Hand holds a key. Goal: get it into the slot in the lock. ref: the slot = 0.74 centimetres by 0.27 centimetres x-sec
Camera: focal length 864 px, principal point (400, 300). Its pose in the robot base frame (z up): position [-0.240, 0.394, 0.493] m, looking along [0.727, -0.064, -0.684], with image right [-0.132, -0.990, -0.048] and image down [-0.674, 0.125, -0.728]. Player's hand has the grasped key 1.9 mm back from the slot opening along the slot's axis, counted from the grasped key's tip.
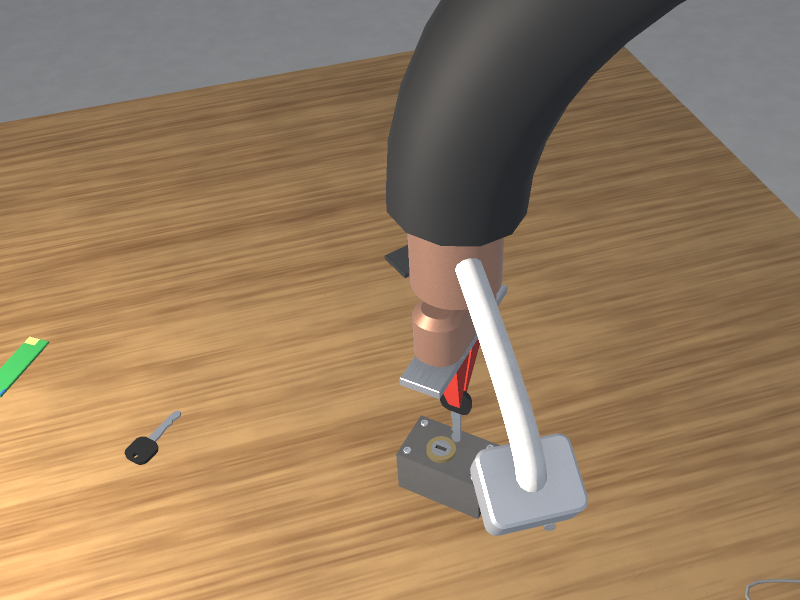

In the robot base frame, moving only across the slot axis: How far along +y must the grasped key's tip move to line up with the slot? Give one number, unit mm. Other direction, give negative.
10.4

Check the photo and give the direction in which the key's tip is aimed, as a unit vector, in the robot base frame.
[0.00, 0.00, -1.00]

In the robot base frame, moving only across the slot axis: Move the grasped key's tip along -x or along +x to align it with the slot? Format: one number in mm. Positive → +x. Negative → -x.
-2.8

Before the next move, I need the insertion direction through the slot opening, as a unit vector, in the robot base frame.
[0.00, 0.00, -1.00]

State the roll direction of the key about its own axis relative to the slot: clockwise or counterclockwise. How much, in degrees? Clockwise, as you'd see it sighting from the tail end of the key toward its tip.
Hard to tell from this view: somewhere between 13.0° clockwise and 15.0° counterclockwise. I'd look again from closer, or from another side.

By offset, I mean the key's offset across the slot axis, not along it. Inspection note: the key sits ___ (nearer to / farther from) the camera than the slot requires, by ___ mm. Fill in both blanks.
Farther from, 4.4 mm

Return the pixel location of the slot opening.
(441, 448)

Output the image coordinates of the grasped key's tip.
(456, 440)

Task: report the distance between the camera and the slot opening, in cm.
56.9 cm

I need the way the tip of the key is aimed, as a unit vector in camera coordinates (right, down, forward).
[0.05, 0.73, 0.68]

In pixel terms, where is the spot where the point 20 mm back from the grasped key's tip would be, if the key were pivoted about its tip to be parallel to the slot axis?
(455, 421)

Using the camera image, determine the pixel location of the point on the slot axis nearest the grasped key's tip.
(441, 446)

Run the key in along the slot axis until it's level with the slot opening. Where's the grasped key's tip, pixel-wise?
(456, 442)
